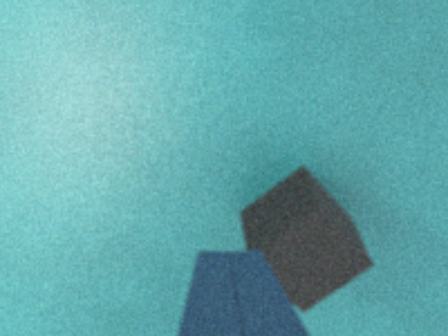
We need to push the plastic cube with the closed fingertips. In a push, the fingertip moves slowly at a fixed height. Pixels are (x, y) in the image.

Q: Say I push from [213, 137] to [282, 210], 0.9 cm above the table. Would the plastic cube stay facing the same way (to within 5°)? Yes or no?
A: Yes
